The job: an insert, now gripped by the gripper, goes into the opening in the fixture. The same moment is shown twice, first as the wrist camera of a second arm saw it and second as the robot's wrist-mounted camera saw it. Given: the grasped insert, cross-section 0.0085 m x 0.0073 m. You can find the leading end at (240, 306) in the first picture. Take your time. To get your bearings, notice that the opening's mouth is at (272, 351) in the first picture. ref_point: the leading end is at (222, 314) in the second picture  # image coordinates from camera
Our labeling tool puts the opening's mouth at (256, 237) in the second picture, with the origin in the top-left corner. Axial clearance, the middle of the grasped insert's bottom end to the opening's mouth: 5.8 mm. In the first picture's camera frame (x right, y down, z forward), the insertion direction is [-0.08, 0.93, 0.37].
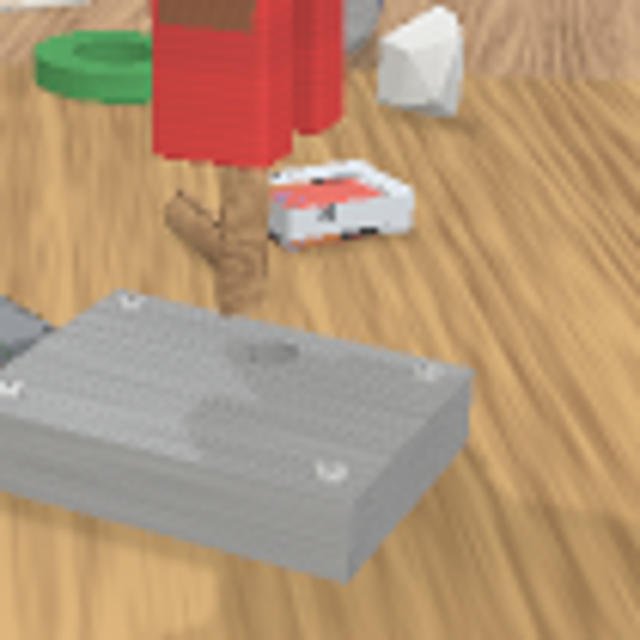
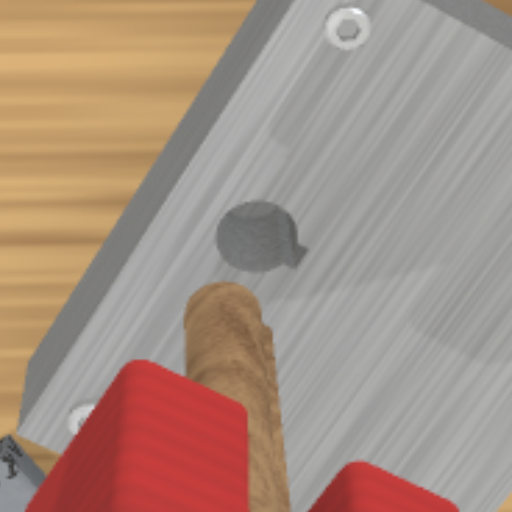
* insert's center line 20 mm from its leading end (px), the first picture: (247, 179)
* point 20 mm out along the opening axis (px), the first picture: (280, 225)
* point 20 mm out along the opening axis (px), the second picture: (268, 359)
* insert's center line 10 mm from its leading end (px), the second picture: (226, 379)
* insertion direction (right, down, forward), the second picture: [-0.04, -0.33, 0.94]
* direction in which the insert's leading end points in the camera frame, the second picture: [-0.04, -0.33, 0.94]
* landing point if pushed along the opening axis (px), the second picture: (221, 281)
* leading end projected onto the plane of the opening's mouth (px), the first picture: (238, 341)
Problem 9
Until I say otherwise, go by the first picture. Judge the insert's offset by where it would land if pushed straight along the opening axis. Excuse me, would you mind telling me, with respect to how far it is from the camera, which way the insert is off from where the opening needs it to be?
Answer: Too far from the camera
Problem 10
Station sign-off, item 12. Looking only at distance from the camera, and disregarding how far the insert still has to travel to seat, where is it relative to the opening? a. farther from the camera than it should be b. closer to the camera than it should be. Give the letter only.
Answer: a
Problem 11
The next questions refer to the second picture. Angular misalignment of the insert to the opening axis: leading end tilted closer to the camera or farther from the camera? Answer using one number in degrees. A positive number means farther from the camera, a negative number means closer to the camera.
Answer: 0
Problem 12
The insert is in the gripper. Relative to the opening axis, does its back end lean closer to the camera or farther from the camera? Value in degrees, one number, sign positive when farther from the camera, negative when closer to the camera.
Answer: 0
